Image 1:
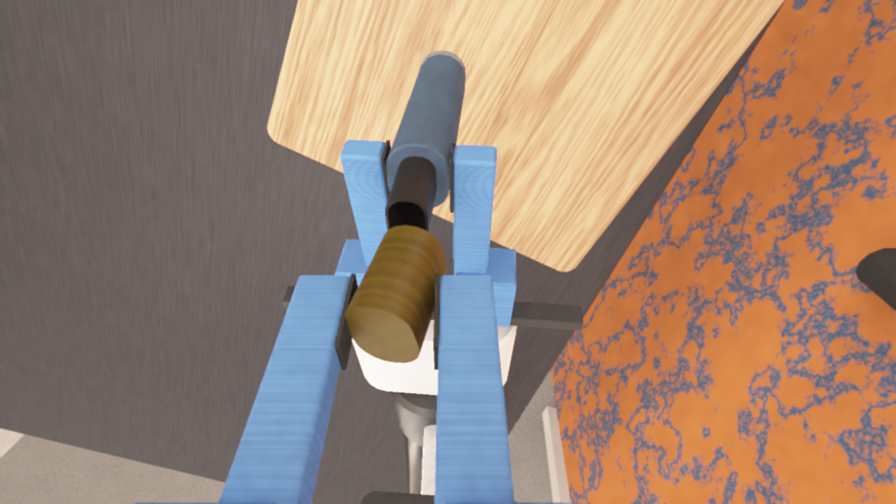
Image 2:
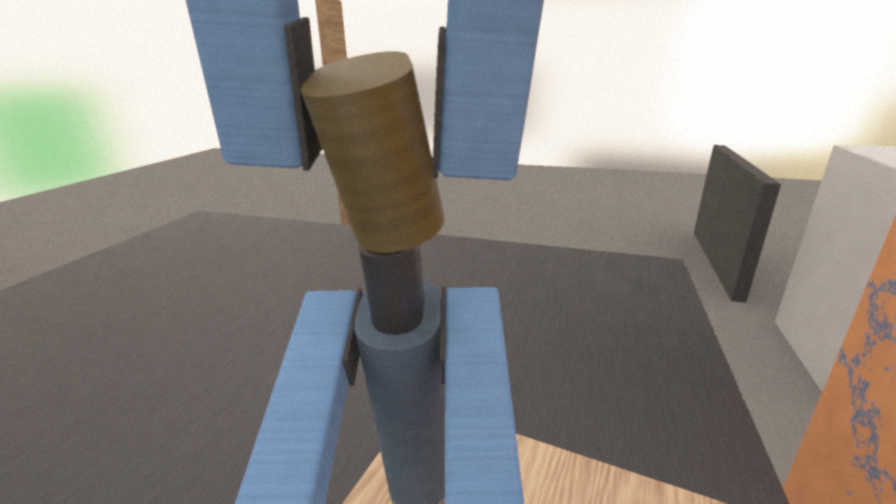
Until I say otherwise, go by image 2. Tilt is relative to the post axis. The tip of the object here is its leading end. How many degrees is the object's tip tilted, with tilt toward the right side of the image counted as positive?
8.3°

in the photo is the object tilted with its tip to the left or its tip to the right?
right

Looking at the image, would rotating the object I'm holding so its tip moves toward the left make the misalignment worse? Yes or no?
No

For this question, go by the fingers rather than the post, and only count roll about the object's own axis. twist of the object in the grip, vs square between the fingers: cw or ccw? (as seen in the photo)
ccw

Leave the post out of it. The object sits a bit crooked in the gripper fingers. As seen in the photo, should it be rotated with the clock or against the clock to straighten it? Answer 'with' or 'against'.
with

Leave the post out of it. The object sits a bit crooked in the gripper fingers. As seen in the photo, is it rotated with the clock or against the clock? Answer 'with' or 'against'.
against

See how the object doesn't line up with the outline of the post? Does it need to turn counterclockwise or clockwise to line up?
clockwise

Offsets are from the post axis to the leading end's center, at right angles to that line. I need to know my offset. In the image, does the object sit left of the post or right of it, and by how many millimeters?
Right of it, 2.2 mm

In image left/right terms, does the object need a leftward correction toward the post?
Yes

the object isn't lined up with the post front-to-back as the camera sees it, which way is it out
forward, toward the camera

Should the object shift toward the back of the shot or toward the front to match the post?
Toward the back

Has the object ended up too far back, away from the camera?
No
